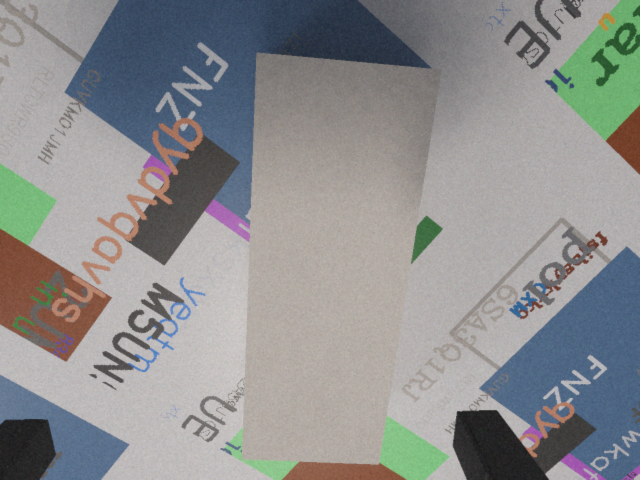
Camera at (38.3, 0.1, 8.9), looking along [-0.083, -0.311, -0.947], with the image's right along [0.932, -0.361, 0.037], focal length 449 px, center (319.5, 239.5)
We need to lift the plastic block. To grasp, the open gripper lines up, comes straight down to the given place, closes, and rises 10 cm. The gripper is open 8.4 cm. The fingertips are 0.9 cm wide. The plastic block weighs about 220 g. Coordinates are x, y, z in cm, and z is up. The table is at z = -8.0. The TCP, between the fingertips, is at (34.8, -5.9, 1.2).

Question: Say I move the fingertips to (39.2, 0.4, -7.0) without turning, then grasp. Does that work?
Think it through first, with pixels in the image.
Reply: Open fingertips: (195, 67) and (449, 69)
Their height above the table: 1.0 cm
Way in: clear.
The fingers overlap it by 2.2 cm from their tips.
Width at the pads: 5.2 cm
Once gripped, the pads press on it head-on.
Weight: about 220 g
Center of mass: (325, 273), 7.1 cm horizontally from the middle of where it's gripped
The pads can hold that.
Answer: Yes.

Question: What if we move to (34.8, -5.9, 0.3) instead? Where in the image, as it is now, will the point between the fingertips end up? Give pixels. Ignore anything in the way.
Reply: (260, 404)

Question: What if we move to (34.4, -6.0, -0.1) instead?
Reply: (246, 402)

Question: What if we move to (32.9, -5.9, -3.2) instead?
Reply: (211, 349)

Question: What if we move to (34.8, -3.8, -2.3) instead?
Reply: (238, 281)

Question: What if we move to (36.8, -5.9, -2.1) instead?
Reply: (333, 322)
